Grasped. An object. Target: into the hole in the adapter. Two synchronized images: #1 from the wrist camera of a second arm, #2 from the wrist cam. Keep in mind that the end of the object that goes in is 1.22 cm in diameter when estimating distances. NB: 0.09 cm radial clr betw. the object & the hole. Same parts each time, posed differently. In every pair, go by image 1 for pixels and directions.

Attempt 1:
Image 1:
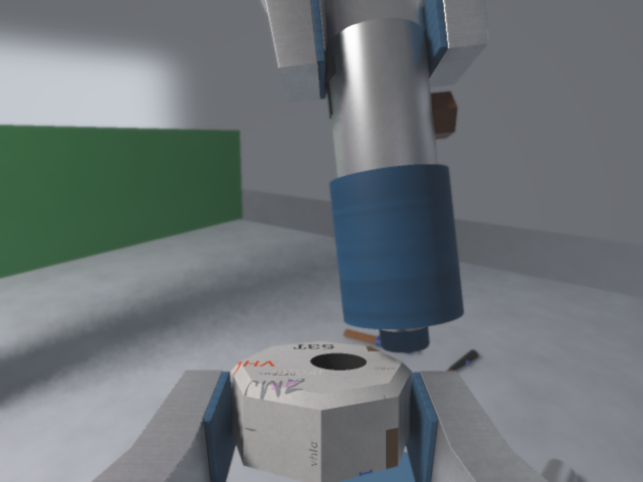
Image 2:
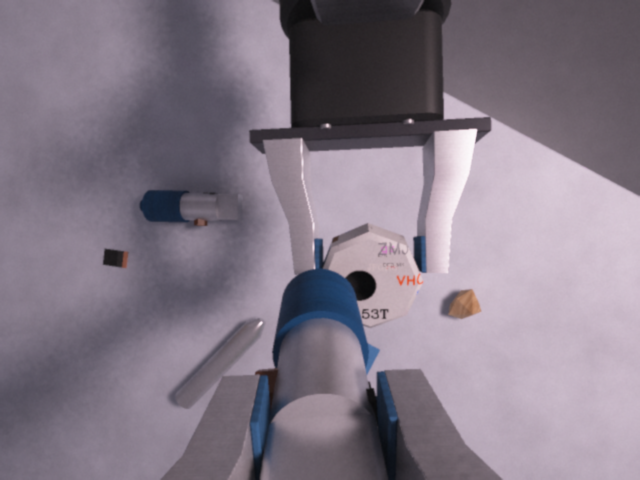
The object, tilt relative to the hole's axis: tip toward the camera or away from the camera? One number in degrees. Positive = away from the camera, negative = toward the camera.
2
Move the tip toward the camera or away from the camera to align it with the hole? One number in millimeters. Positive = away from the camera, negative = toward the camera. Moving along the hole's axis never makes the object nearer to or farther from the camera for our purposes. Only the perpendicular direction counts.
-4.8
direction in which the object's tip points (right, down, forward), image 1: [0.11, 0.99, 0.00]

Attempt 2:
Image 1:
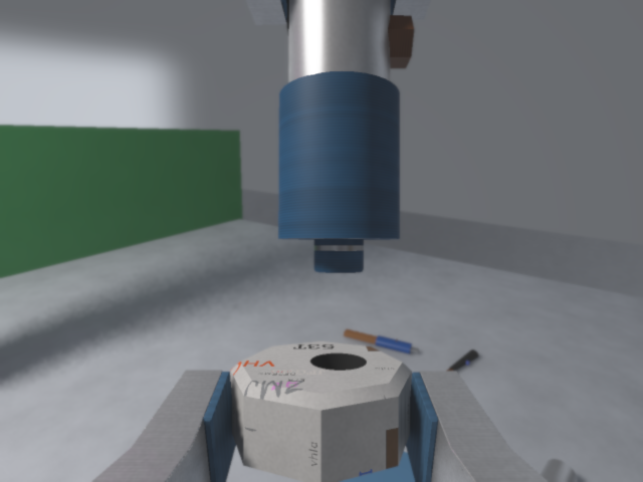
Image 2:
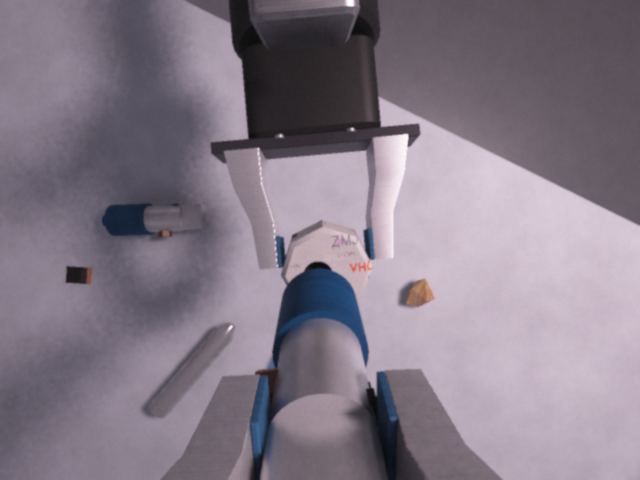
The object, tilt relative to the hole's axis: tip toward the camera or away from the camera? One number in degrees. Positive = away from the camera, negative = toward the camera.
0
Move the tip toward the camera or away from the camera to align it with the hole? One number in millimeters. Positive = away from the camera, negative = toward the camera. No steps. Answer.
0.0
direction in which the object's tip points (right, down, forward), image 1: [0.00, 1.00, -0.01]

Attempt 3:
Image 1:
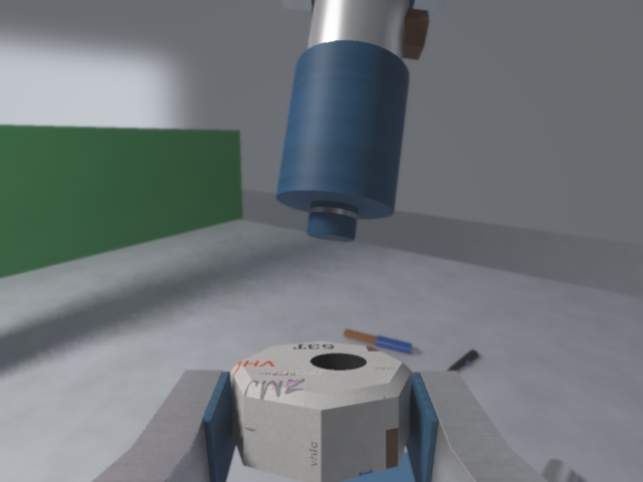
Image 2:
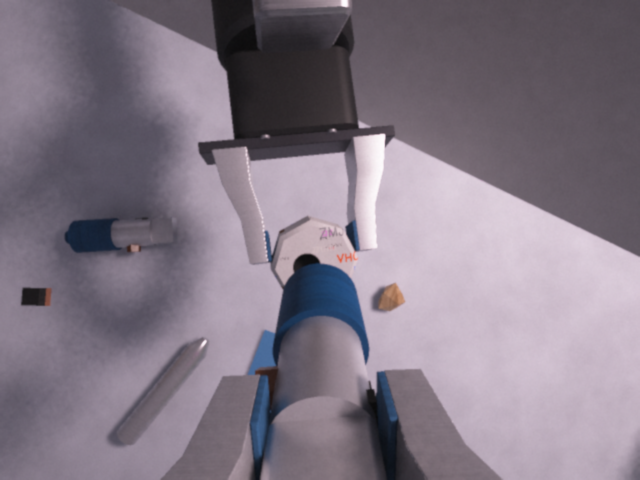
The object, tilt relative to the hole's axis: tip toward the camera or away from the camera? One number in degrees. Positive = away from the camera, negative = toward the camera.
-6
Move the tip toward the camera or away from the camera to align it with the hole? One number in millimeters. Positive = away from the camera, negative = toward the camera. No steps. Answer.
-0.8
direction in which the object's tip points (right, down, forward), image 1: [-0.13, 0.98, -0.11]
